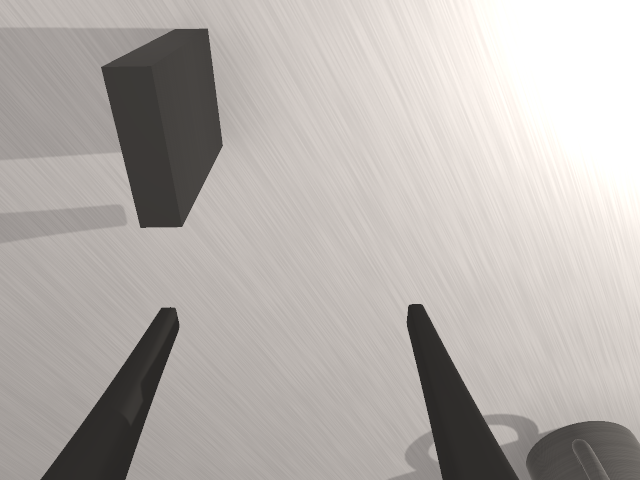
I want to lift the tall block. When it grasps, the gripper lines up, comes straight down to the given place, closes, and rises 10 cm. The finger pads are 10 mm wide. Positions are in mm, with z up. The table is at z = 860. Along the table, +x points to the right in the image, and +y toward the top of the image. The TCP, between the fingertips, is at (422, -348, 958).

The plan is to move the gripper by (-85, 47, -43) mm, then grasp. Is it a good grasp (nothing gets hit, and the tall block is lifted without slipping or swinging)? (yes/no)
no
